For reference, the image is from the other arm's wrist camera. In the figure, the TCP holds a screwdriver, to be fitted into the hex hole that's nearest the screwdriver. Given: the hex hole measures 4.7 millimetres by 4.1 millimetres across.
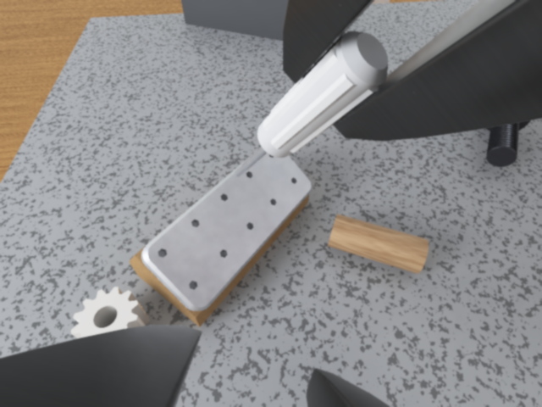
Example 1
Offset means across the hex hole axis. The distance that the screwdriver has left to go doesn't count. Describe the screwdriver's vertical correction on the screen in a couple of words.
Move it down
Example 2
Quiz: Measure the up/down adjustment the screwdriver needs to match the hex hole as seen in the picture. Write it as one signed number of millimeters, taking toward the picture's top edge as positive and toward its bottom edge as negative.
-7.6 mm
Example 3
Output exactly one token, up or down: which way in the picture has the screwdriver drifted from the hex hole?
up
